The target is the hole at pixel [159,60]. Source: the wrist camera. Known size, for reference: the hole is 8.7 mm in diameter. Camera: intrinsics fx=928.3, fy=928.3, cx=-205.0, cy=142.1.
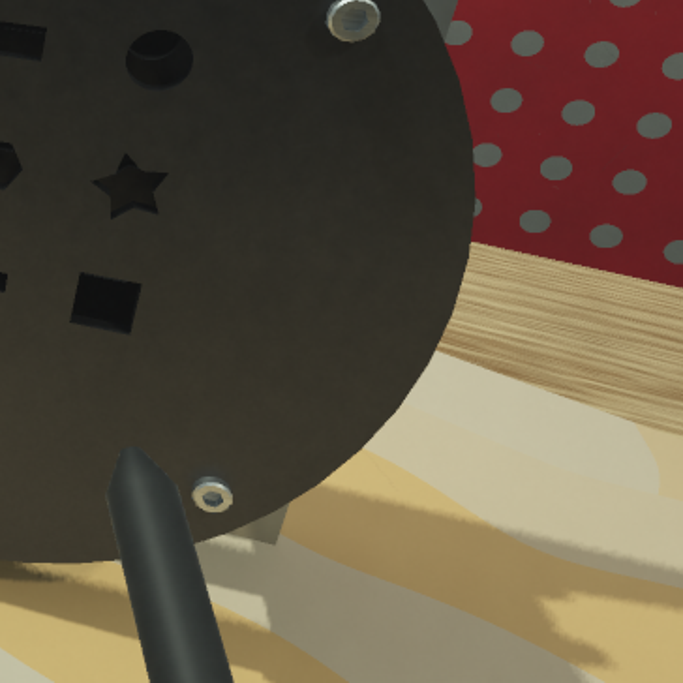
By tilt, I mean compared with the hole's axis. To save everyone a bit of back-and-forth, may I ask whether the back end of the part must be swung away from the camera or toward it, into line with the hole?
Toward
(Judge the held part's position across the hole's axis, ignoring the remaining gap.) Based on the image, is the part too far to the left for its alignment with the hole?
Yes
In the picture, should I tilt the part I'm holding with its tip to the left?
No
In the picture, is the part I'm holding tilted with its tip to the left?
Yes
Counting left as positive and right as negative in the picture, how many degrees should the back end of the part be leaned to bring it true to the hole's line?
9°
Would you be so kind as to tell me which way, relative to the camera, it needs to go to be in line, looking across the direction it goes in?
Toward the camera
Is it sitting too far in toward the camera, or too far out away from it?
Too far out away from it
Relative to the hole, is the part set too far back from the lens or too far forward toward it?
Too far back from the lens, 28.3 mm.
